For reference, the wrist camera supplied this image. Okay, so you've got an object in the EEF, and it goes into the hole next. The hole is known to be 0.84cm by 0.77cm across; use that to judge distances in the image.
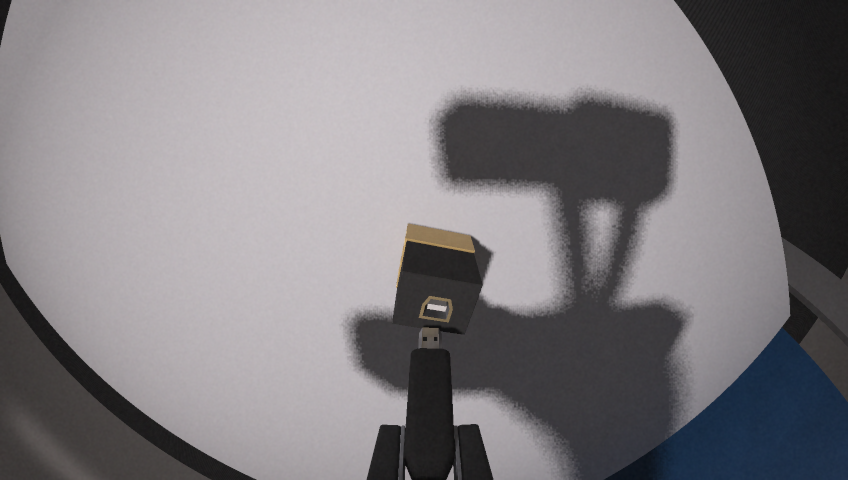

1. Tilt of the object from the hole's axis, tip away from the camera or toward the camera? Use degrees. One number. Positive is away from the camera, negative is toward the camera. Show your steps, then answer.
If it were straight, the object would be seen about 42° from end-on
It's seen about 45° from end-on
Its rear end leans 45 - 42 = 3° away from the camera, so its tip points toward the camera
Final answer: -3
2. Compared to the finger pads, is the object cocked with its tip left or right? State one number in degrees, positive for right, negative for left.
1
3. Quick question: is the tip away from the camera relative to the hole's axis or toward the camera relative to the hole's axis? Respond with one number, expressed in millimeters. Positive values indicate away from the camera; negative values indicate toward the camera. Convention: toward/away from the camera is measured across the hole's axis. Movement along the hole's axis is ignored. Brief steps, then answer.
Tip at (430, 334), hole at (436, 309)
Gap along the axis ≈ 1.5 mm
Pushed straight in, it lands at (430, 331)
Its miss has a component of 22.6 px away from the camera
Scale that way ≈ 2.19 px/mm
Offset = 22.6 / 2.19 = 10.3 mm
Final answer: 10.3
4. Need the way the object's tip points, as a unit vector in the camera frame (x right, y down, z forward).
[0.02, -0.46, 0.89]
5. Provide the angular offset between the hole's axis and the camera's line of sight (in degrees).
38°
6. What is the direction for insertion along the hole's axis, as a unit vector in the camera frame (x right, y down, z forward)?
[0.01, -0.42, 0.91]
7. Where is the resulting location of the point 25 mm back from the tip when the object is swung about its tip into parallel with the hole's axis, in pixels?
(431, 390)
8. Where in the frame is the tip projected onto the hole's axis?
(437, 311)
